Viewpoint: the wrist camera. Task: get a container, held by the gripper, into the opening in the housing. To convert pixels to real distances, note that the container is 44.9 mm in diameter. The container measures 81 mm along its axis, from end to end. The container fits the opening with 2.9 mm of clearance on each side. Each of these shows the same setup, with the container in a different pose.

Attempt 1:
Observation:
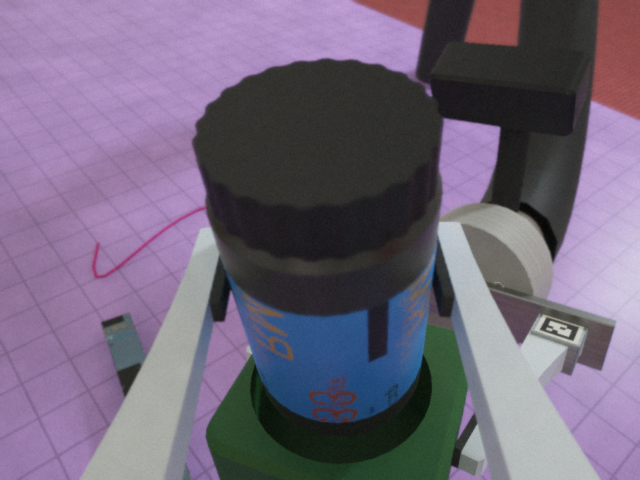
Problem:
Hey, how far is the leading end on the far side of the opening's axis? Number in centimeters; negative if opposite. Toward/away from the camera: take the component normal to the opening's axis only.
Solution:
+0.33
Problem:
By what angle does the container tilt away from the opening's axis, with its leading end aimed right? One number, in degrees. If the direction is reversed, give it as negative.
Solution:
+1.2
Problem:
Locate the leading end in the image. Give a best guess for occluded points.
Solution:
(339, 360)
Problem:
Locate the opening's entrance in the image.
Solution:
(340, 377)
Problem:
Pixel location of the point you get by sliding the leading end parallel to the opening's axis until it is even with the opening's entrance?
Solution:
(340, 368)

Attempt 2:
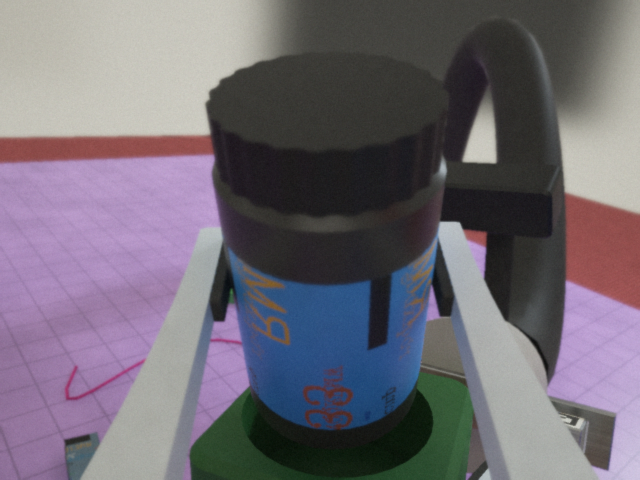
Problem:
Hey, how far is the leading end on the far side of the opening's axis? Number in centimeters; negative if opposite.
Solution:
+0.39
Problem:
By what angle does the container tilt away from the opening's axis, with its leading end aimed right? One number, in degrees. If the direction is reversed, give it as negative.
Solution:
+1.6
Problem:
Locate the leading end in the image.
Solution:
(333, 376)
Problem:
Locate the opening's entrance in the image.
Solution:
(337, 409)
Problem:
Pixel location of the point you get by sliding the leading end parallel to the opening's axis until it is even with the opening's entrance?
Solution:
(332, 400)

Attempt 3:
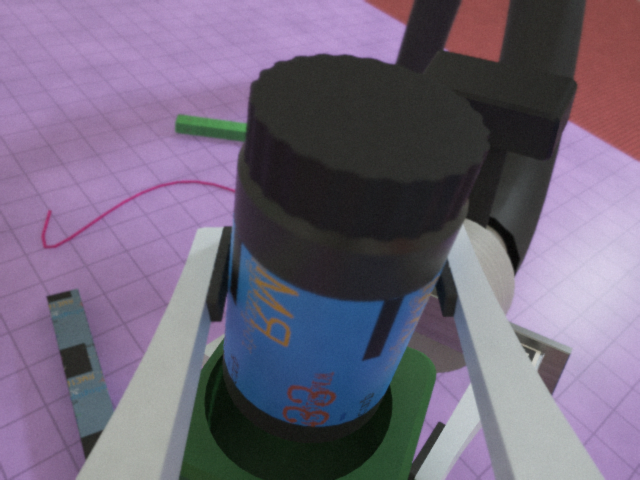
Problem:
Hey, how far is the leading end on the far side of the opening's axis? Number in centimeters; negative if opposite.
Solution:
+0.55
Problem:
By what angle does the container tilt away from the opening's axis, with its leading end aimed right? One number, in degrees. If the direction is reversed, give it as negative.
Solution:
-5.7
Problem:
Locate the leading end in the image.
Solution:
(304, 368)
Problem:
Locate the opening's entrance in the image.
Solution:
(299, 392)
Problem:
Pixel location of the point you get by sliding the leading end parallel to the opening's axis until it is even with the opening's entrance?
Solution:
(304, 375)

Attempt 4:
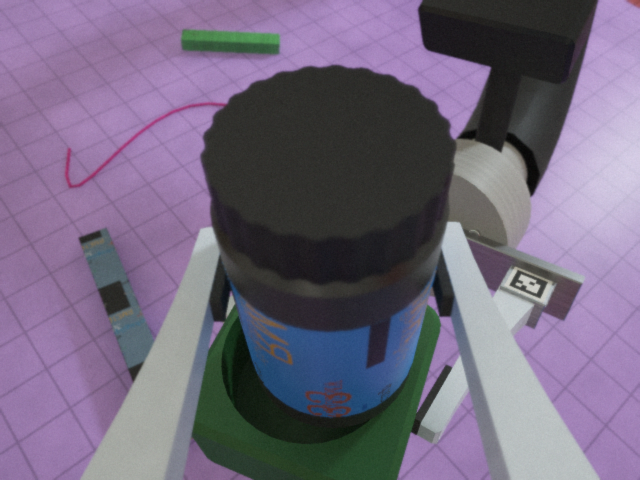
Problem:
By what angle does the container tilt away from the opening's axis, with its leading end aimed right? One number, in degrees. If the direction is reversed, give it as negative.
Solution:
0.0
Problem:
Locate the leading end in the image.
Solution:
(332, 351)
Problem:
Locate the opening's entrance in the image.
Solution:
(309, 353)
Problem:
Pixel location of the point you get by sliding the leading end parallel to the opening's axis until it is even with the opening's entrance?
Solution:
(332, 353)

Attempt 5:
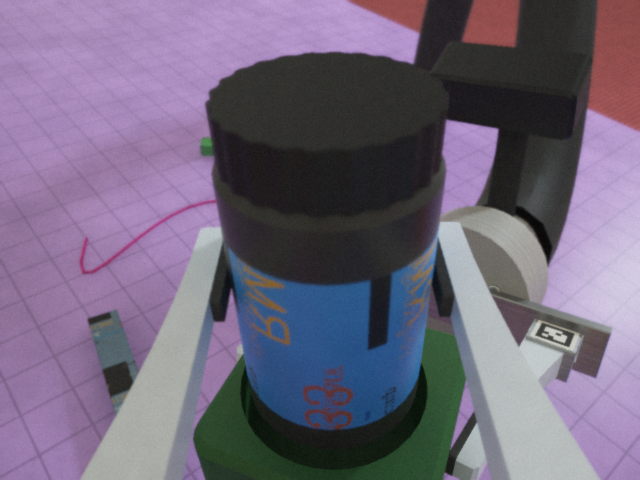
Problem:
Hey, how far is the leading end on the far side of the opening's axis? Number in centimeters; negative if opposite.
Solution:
0.00
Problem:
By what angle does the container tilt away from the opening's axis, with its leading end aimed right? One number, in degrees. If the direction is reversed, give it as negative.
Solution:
0.0
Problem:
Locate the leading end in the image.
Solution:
(333, 376)
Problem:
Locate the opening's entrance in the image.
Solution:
(333, 380)
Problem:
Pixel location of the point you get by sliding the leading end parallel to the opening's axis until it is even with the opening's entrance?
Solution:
(333, 380)

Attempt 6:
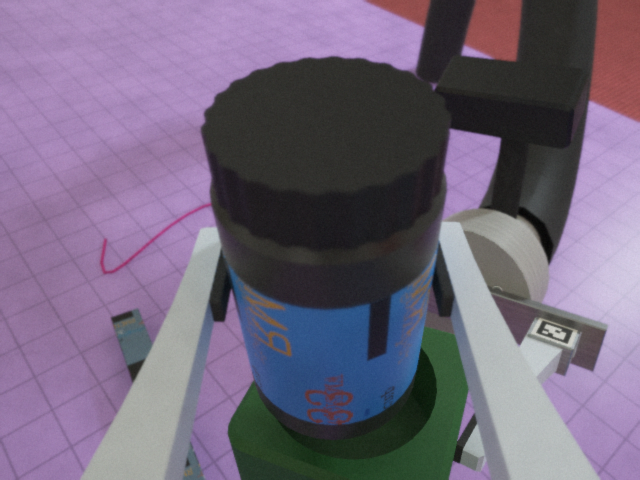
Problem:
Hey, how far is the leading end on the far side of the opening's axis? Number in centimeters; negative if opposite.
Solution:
-0.48
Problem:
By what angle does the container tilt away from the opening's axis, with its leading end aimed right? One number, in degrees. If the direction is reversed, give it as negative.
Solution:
-0.6
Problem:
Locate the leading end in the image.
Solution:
(334, 364)
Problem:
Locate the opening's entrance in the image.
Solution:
(351, 379)
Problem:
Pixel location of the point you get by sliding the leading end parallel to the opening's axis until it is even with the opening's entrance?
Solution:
(335, 393)

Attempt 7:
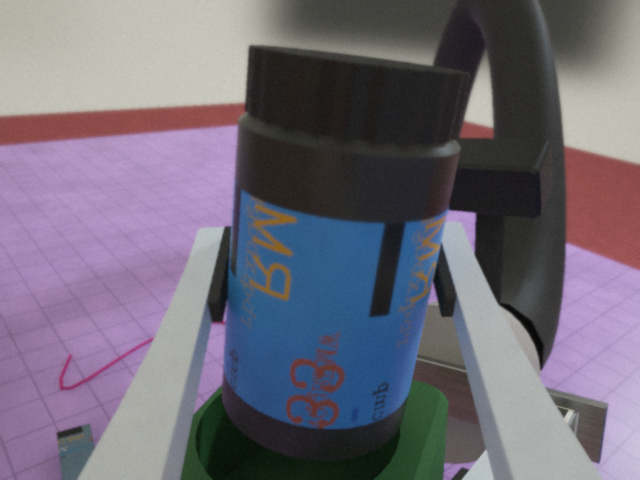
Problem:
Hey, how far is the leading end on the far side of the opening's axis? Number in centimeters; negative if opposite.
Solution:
+0.05
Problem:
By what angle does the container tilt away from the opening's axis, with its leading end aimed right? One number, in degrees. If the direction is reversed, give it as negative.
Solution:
-8.2
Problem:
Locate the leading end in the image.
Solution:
(313, 398)
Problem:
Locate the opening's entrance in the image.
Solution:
(298, 423)
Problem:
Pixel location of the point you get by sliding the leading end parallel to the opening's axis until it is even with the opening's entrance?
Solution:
(314, 421)

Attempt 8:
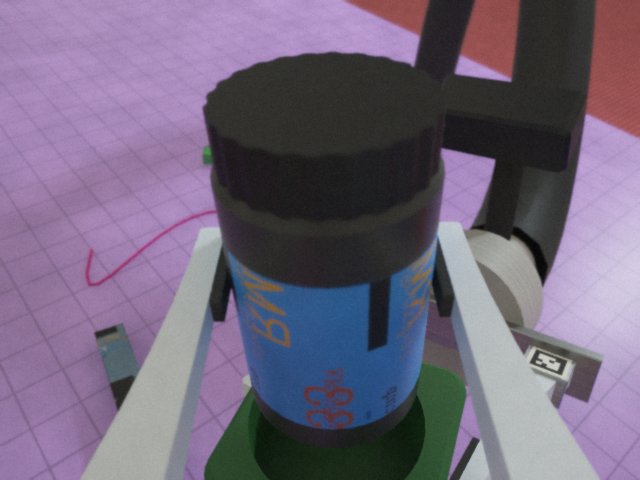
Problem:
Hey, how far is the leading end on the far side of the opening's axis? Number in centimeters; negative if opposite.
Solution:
+0.26
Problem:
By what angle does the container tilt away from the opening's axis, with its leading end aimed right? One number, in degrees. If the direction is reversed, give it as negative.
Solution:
+0.6
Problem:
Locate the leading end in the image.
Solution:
(334, 374)
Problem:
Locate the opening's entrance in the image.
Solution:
(336, 417)
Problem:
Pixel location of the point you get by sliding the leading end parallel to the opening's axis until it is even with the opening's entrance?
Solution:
(335, 409)
